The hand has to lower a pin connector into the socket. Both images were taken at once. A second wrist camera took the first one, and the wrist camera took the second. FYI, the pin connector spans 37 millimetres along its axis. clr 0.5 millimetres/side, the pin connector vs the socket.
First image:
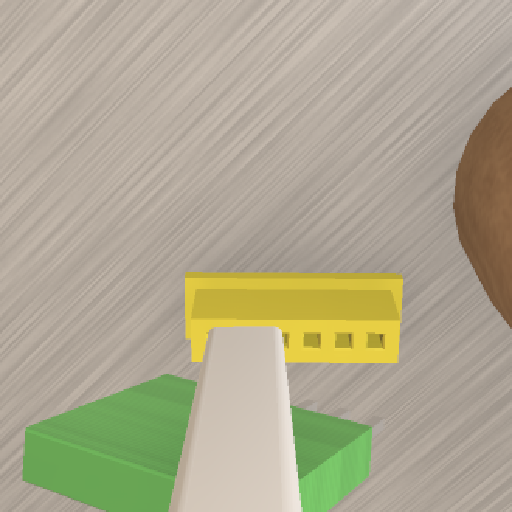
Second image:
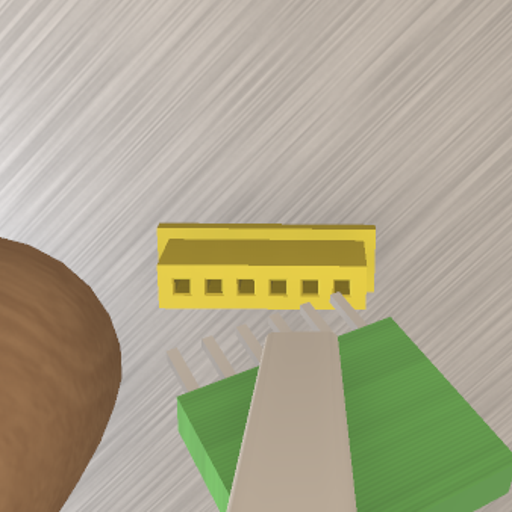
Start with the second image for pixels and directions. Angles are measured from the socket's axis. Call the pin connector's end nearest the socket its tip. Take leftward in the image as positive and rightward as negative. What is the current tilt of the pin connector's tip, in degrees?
32.5°
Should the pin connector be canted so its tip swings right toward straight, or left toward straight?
Right
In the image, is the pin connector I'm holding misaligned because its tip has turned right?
No
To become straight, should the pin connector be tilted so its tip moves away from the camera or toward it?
It should be tilted so its tip moves away from the camera.
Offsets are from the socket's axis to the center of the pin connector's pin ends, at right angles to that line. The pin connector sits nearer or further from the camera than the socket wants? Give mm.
Nearer, 1 mm.
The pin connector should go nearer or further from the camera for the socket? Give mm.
Further, 1 mm.
